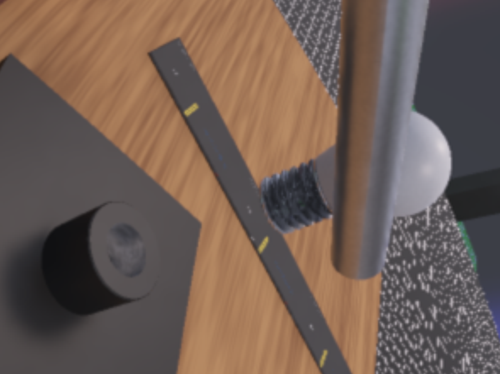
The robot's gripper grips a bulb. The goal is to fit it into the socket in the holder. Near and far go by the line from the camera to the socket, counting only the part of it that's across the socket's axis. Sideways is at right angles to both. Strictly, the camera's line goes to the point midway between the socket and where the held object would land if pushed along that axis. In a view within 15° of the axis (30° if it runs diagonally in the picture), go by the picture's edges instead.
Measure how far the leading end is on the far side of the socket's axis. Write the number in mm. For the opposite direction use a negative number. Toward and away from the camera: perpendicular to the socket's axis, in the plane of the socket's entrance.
-6.6
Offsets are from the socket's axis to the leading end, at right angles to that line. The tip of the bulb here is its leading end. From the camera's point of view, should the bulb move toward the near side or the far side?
Toward the far side.
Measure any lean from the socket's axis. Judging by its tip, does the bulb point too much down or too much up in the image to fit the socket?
down
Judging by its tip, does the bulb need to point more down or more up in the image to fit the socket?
up
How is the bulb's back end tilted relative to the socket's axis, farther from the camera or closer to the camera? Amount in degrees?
farther, 4°
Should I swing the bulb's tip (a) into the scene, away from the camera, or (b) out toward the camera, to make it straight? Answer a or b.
a
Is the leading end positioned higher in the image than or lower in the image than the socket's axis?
lower
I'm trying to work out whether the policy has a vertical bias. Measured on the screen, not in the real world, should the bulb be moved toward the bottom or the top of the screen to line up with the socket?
Top
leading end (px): [273, 206]
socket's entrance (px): [127, 249]
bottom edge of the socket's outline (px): [136, 276]
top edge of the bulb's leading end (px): [263, 179]
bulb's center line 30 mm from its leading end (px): [423, 153]
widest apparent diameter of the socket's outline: 56 px
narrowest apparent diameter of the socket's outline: 37 px
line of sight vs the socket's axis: 49°
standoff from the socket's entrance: 43.4 mm
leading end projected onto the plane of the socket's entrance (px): [111, 262]
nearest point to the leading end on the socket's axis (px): [285, 195]
